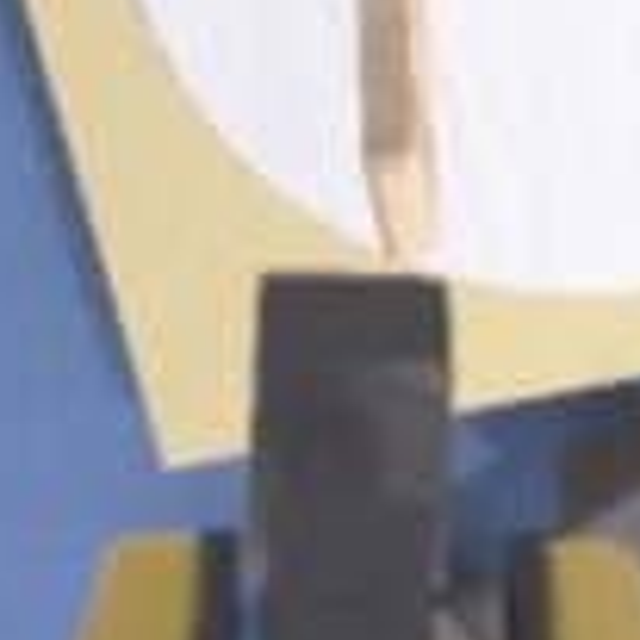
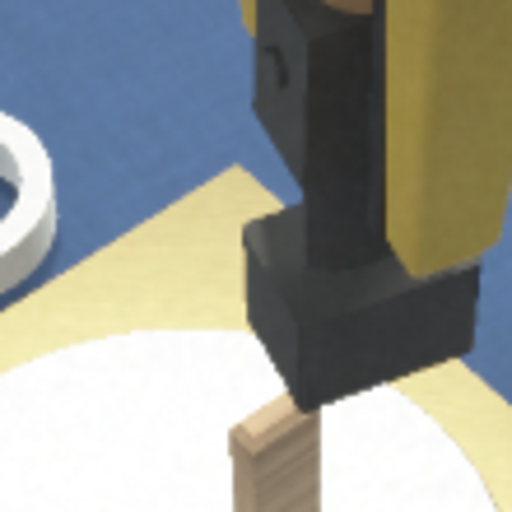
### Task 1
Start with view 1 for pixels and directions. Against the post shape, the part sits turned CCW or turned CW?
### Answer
CW
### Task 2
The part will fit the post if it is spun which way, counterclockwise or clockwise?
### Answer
counterclockwise
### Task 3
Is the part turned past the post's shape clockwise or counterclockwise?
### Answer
clockwise
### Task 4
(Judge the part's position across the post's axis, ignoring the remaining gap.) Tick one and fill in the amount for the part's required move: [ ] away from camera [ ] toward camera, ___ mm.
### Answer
Toward camera, 6.1 mm
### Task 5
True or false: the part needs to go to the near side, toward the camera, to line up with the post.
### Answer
True
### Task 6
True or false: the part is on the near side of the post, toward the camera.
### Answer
False
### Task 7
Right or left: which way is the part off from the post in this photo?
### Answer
It's off to the left.
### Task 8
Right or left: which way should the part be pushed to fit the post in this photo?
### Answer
It should be pushed to the right.
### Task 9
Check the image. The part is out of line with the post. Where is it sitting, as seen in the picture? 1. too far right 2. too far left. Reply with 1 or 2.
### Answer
2
